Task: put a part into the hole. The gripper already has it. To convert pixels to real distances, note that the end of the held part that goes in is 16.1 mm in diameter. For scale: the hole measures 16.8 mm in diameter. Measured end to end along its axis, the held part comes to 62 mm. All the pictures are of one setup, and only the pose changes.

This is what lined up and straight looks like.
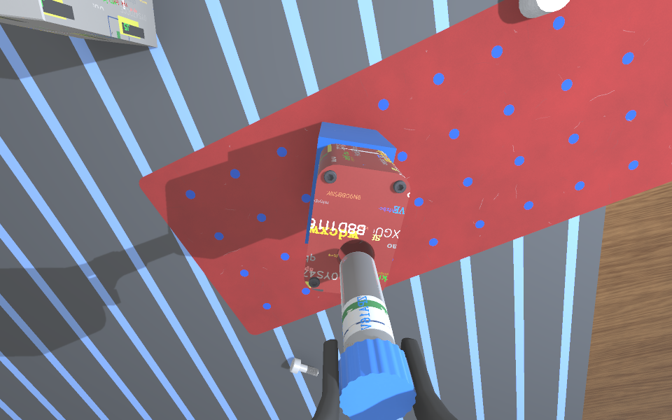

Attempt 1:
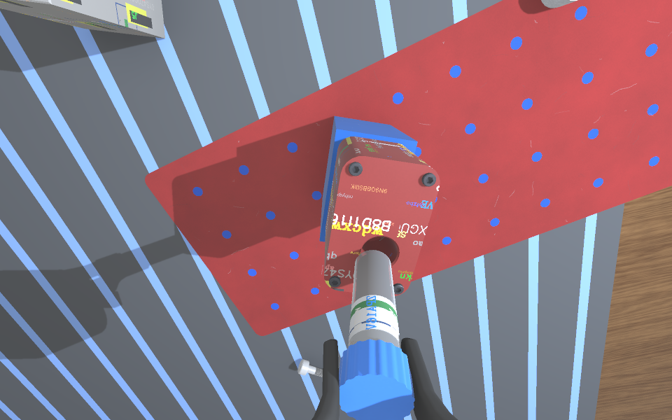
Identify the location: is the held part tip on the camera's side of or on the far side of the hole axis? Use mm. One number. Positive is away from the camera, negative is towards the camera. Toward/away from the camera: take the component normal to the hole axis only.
3.0

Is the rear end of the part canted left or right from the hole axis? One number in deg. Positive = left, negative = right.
7.2

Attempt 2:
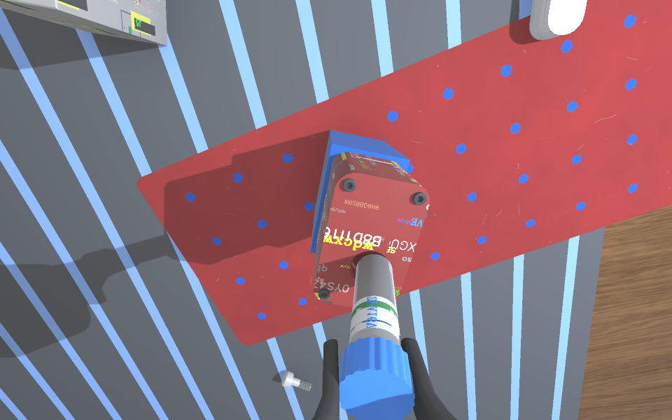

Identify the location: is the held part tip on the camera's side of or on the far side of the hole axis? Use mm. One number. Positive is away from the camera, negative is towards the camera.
-0.5

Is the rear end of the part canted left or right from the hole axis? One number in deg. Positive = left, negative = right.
8.2

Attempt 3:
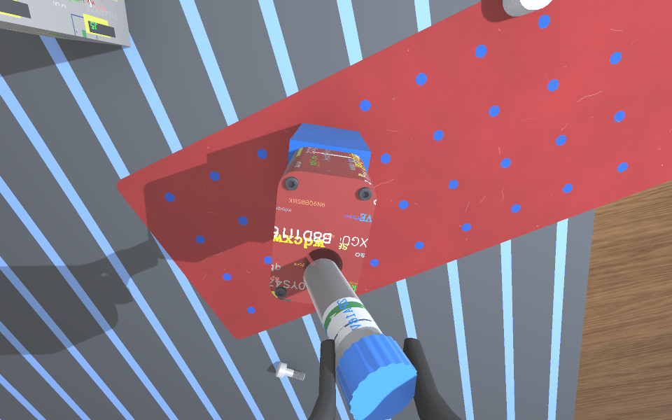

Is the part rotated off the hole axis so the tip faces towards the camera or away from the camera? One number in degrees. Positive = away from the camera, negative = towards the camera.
4.6

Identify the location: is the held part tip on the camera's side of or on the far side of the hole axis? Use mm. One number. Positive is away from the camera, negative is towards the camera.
1.6

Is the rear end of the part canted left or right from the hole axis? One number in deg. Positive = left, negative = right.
-17.4
